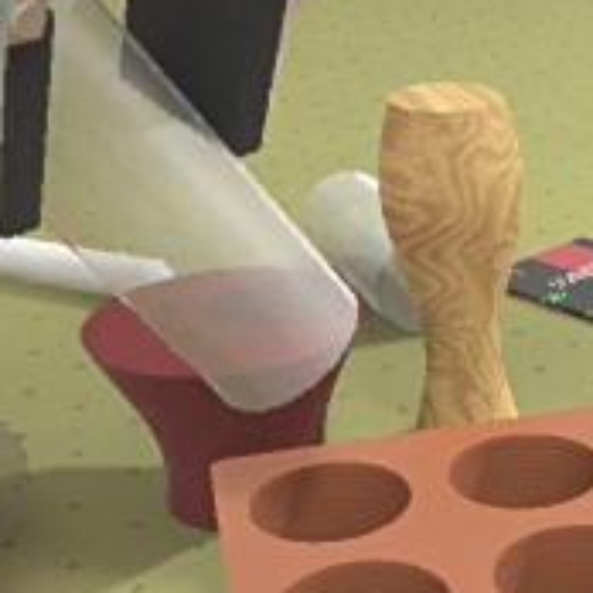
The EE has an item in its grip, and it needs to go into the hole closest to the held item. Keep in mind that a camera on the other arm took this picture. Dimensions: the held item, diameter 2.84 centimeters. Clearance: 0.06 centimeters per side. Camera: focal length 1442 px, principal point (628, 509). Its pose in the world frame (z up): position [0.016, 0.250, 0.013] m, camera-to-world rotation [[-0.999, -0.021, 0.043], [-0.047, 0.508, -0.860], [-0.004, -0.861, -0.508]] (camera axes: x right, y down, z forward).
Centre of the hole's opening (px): (330, 500)
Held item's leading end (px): (292, 349)
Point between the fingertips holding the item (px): (82, 148)
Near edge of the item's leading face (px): (305, 390)
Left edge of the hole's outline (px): (247, 510)
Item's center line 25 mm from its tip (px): (198, 250)
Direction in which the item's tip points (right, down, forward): [0.44, 0.56, 0.70]
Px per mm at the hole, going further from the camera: 2.7
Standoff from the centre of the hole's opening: 29 mm
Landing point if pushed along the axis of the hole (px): (312, 497)
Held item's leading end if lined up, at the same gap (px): (311, 352)

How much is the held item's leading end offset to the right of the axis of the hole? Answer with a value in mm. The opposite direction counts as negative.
-3

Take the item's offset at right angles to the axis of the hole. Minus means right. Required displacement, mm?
-3 mm

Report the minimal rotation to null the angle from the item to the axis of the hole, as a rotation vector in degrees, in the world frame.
[20, -26, 0]

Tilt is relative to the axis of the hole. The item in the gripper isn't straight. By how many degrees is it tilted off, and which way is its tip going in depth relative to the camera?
13.2°, tip away from the camera

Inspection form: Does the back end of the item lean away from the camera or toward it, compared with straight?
The back end leans 13.2° toward the camera.

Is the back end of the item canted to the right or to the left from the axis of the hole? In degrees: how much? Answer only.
30.1° left

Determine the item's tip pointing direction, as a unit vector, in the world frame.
[-0.42, -0.33, -0.84]

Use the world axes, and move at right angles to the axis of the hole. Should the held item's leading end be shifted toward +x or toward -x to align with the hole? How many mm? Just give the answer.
4 mm -x

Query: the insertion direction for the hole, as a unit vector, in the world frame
[0.00, 0.00, -1.00]
